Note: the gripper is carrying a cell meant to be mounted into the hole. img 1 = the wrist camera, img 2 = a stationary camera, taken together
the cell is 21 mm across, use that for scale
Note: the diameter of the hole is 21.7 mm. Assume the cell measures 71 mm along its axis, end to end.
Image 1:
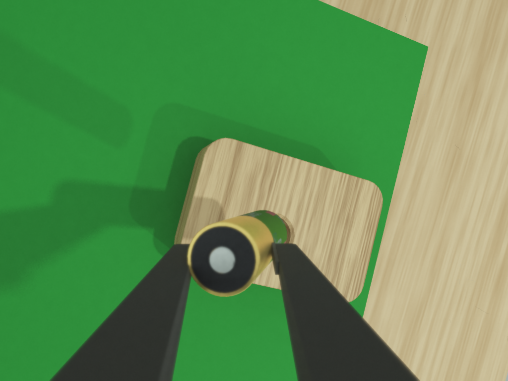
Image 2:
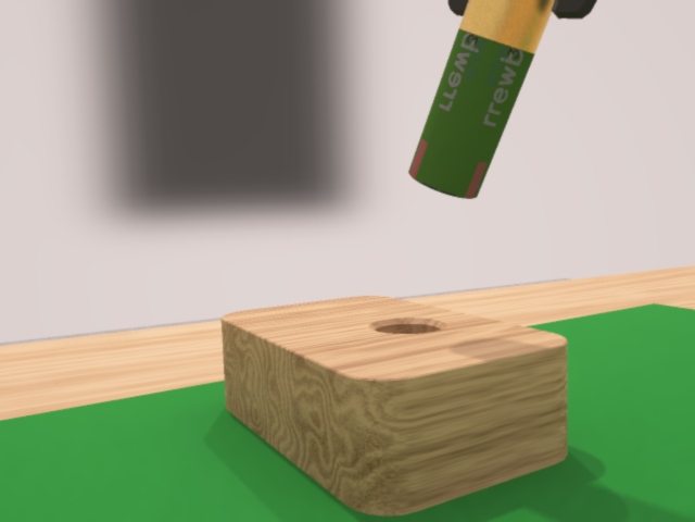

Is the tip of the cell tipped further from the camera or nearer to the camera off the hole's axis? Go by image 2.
further
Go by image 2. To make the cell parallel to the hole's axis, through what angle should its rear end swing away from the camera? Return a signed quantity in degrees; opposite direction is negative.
16
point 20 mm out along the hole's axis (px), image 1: (285, 239)
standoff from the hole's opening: 44.4 mm
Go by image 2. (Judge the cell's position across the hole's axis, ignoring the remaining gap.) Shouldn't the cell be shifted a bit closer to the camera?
No
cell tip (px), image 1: (263, 234)
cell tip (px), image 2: (442, 184)
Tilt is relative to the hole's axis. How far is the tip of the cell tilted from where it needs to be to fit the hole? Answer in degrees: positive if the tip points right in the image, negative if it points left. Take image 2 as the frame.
-21°
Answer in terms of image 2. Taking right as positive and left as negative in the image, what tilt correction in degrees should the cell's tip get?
21°
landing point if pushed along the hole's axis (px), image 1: (239, 226)
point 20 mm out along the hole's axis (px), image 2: (405, 263)
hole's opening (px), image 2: (407, 325)
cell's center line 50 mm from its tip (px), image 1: (238, 249)
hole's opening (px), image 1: (272, 235)
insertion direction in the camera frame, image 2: [0.03, 0.99, 0.11]
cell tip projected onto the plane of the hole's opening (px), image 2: (445, 336)
